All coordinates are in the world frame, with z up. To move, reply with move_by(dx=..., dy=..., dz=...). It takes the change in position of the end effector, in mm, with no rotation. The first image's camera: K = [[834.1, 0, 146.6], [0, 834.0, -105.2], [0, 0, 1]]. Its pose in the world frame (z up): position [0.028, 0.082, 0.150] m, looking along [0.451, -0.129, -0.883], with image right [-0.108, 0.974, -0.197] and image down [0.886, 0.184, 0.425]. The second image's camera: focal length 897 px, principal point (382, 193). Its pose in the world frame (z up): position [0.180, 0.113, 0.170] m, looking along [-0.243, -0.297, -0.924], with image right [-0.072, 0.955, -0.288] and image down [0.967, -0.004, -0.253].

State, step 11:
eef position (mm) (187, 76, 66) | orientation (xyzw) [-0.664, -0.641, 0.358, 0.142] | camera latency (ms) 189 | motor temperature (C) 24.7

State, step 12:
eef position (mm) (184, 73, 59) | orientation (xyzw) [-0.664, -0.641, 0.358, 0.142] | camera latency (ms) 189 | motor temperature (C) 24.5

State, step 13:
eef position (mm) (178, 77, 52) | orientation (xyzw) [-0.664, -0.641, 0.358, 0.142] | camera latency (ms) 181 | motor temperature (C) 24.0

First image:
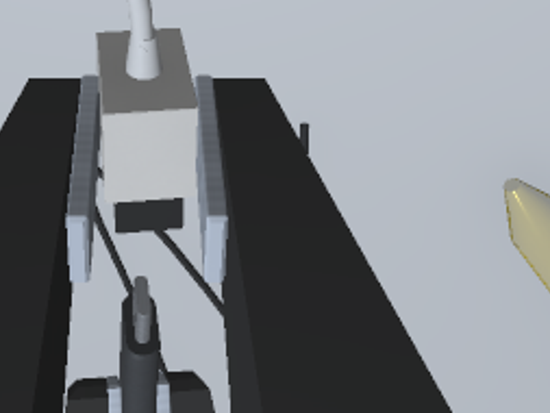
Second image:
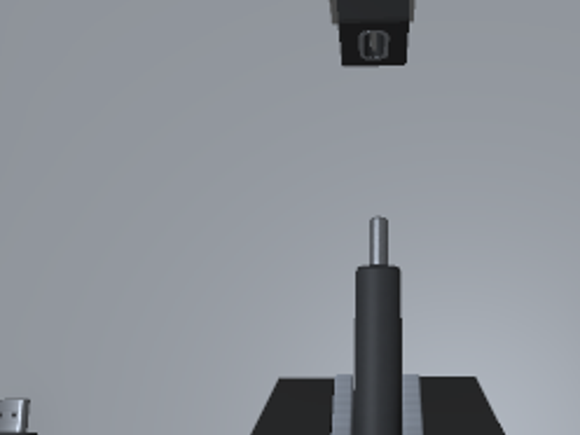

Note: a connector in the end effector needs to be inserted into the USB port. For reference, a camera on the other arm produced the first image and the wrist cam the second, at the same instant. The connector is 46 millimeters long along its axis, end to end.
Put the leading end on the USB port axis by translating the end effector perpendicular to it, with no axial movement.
move_by(dx=0, dy=1, dz=2)
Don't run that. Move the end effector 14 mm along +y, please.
move_by(dx=0, dy=14, dz=0)
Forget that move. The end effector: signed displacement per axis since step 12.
(-6, 4, -7)
